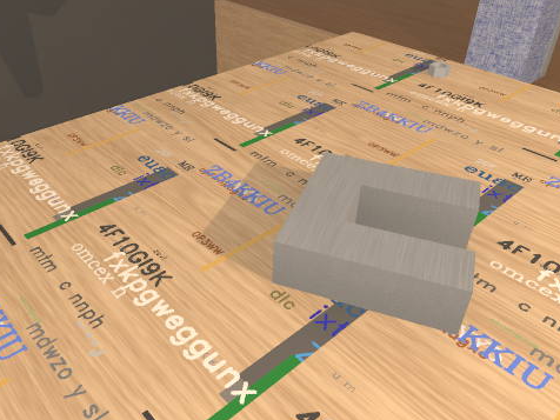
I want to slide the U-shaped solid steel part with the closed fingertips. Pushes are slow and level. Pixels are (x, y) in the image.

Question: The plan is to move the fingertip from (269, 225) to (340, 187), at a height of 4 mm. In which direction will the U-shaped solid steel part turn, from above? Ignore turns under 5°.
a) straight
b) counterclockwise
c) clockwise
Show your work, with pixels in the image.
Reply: In the image, it goes mostly right.
The center of mass is at (372, 227). Projected to the push's height, it's at (369, 241).
The push's line passes above the center of mass.
Pushing right, above the center of mass, turns it clockwise.
Answer: c
